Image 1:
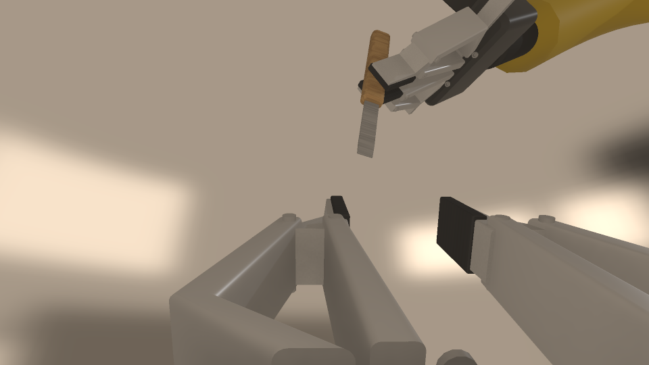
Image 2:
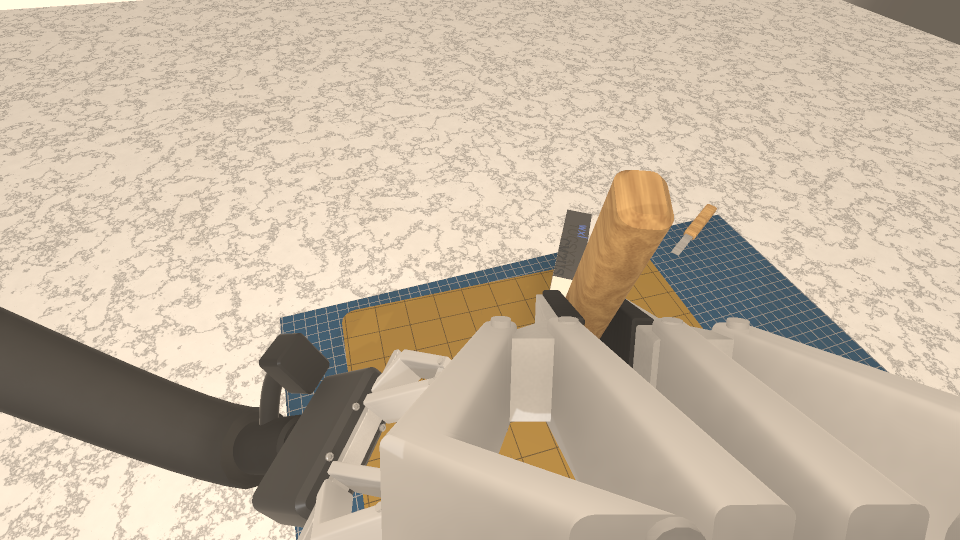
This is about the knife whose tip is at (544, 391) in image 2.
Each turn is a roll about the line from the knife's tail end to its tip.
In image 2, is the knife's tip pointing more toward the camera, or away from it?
Away
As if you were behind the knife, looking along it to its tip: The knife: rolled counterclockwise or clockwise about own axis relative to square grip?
Clockwise
